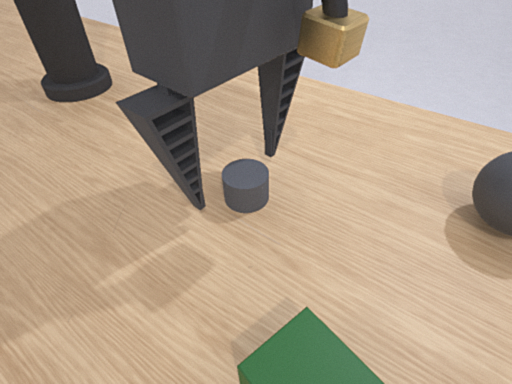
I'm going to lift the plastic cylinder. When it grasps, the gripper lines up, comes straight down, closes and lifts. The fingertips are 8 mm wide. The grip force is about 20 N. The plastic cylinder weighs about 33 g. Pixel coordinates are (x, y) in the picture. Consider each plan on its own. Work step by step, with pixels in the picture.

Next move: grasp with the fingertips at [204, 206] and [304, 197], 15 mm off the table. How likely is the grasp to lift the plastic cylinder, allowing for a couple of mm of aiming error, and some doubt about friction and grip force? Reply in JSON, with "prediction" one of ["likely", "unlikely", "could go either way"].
Way in: clear.
The fingers overlap it by 13 mm from their tips.
They only catch its edge, so the first finger pushes it aside.
Answer: {"prediction": "unlikely"}

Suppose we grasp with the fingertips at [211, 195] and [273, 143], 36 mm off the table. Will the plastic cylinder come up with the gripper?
Way in: clear.
Between the pads: nothing. They close 7 mm short of it.
Answer: No.

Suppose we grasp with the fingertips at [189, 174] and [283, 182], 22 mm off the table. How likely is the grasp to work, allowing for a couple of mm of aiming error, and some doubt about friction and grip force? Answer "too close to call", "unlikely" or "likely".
Way in: clear.
The fingers overlap it by 6 mm from their tips.
Width at the pads: 39 mm
Once gripped, the pads press on it head-on.
Weight: about 33 g
Center of mass: [246, 185], 1 mm horizontally from the middle of where it's gripped
The pads can hold that.
Answer: likely
